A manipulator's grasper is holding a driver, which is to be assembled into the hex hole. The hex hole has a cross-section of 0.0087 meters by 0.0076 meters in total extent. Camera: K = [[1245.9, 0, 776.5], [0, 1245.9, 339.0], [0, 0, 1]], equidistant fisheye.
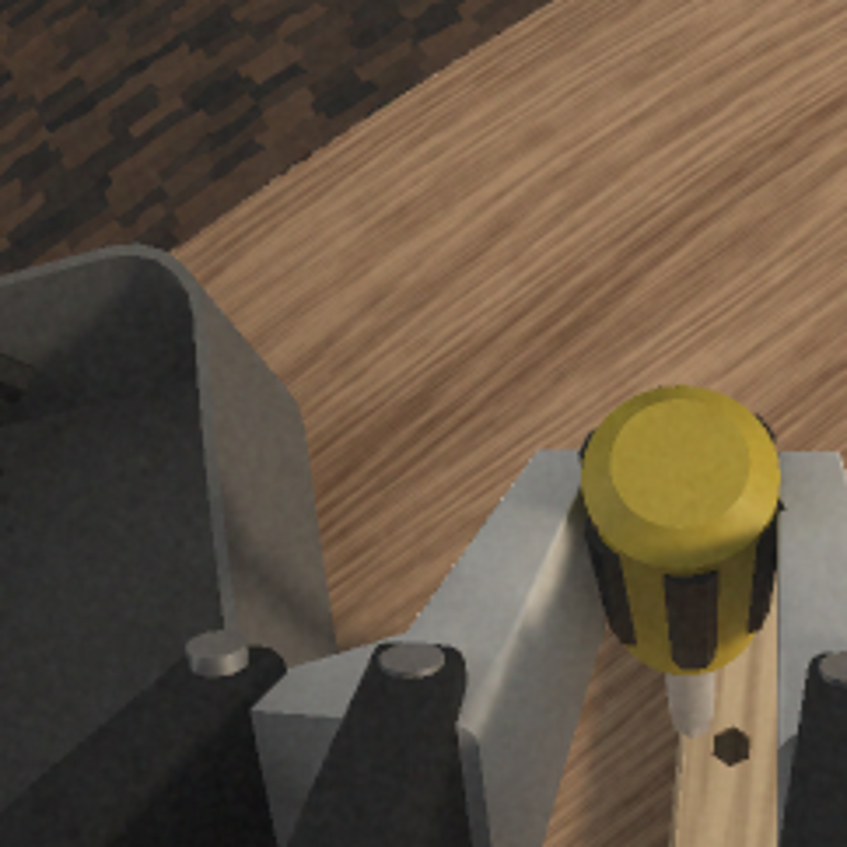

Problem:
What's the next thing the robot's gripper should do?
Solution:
Swing the driver's tail end 6° toward the bottom of the picture, pivoting on its tip. Twist it 4° clockwise, as seen from its tail end. Move the driver 7.7 mm right and 2.8 mm toward the bottom of the picture. Then push it straight in.
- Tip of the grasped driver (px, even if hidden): (692, 718)
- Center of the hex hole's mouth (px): (731, 746)
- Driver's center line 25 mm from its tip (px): (690, 688)
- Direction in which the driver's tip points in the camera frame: [-0.05, 0.48, 0.87]
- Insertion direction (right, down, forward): [-0.05, 0.39, 0.92]
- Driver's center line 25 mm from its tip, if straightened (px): (690, 704)
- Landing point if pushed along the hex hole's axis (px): (694, 732)
